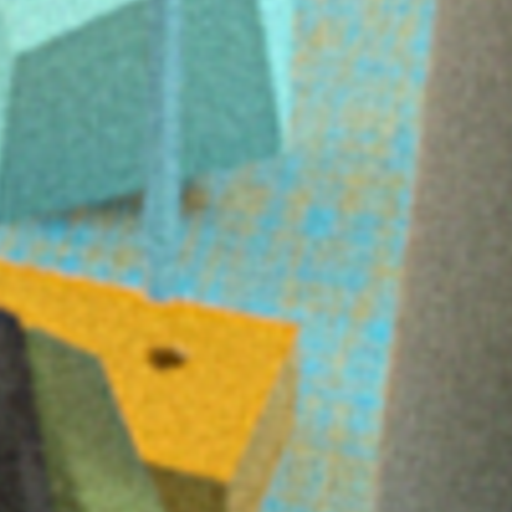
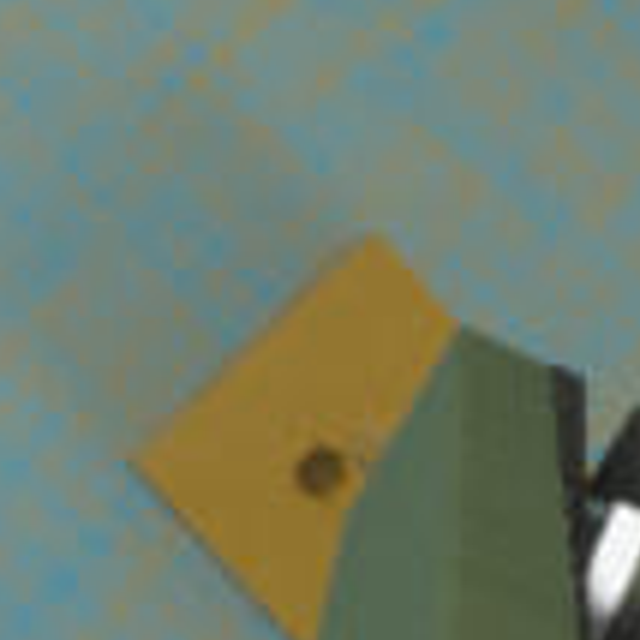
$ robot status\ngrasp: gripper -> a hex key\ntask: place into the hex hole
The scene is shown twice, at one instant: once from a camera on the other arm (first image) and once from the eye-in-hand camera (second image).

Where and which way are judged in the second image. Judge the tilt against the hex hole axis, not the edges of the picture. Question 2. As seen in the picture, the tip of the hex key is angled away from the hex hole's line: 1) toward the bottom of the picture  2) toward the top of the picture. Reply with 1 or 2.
2

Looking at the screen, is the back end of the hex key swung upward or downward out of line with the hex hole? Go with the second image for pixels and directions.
downward

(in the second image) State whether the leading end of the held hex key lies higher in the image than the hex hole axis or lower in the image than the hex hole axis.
Higher

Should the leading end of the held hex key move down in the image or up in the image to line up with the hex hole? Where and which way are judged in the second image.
Down

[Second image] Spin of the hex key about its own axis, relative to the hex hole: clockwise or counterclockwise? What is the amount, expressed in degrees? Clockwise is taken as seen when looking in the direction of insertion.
Unclear from this view: somewhere between 3° clockwise and 29° counterclockwise. A closer look or another angle would help.

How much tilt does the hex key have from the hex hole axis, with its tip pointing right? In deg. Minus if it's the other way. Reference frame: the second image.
1
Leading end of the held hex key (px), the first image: [160, 295]
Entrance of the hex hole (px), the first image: [166, 356]
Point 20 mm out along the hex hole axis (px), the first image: [168, 168]
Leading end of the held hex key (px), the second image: [367, 448]
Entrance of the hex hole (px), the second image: [322, 472]
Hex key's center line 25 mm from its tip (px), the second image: [435, 474]
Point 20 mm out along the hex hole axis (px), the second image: [374, 482]
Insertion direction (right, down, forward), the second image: [-0.24, 0.19, 0.95]
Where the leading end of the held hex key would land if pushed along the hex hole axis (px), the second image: [346, 445]
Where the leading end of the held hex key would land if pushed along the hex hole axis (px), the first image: [159, 372]
